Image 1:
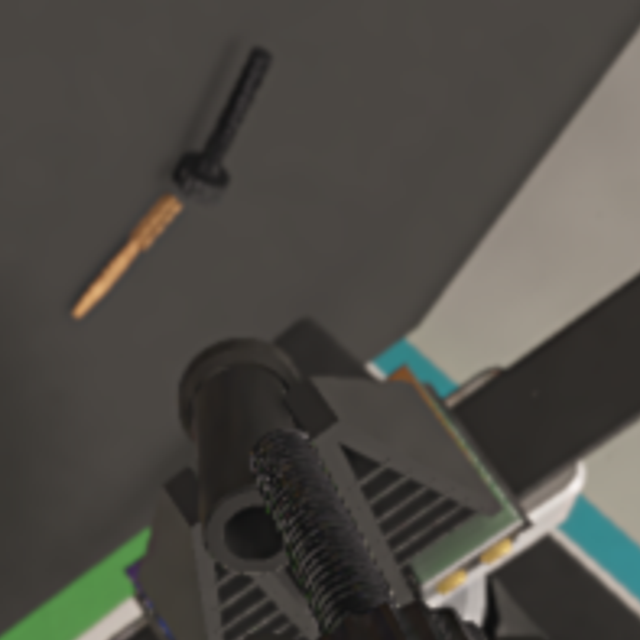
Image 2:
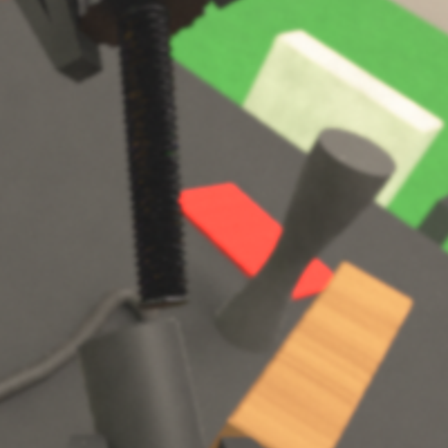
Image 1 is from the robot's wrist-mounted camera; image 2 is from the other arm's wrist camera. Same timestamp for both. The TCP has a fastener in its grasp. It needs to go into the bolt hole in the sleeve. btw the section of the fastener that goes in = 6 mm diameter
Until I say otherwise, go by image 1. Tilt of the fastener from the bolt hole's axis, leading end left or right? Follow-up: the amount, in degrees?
Left, 8°
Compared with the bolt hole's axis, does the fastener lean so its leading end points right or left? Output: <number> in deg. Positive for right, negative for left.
-8
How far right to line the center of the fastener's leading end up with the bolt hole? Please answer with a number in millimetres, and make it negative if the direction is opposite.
-3.2
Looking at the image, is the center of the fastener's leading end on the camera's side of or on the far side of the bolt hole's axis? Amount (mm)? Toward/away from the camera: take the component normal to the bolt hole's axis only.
Camera's side, 10.0 mm
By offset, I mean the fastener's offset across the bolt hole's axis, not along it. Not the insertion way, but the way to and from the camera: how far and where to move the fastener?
10.0 mm farther from the camera
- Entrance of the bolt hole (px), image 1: [257, 533]
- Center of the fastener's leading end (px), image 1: [281, 456]
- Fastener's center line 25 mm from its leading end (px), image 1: [361, 627]
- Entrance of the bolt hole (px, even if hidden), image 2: [125, 332]
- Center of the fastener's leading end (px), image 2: [163, 305]
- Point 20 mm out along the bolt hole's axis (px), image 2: [82, 140]
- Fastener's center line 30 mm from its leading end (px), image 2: [143, 29]
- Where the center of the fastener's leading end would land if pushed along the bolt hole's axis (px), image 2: [169, 331]
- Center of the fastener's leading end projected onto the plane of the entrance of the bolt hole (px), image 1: [278, 438]
